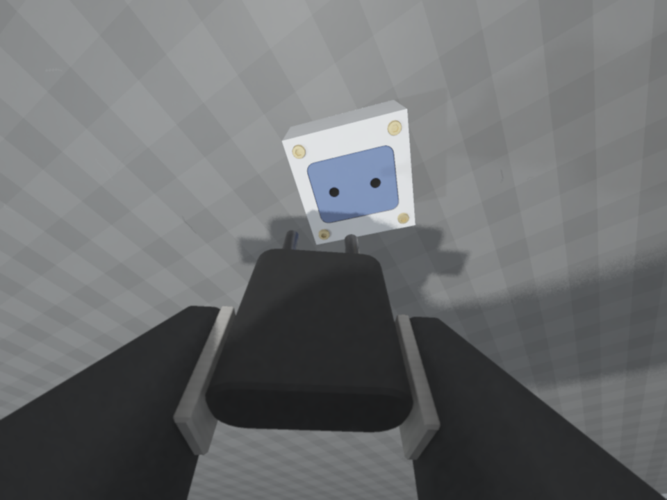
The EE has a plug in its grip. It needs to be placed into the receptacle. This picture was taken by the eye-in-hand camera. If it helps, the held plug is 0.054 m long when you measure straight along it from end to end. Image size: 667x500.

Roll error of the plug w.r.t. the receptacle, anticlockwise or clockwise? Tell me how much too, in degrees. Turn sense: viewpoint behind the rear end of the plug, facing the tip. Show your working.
Across its tip, its midline runs from (286, 234) to (357, 239)
Matched to the receptacle, that would run from (287, 244) to (356, 229)
So it's rolled about 18° clockwise
So: clockwise, 18°
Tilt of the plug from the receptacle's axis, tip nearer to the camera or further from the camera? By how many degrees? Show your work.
If it were straight, the plug would be seen about 33° from end-on
It's seen about 32° from end-on
Its rear end leans 33 - 32 = 1° nearer to the camera, so its tip points further from the camera
So: further, 1°
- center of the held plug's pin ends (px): (321, 237)
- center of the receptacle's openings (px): (354, 187)
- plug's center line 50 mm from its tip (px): (311, 388)
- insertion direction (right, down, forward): [-0.01, -0.59, 0.81]
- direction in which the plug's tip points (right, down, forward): [0.00, -0.57, 0.82]
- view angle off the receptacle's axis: 23°
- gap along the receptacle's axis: 42.1 mm
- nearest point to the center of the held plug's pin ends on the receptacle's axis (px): (363, 238)
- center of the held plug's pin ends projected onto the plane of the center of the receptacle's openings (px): (324, 186)
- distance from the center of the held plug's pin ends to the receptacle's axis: 13.5 mm
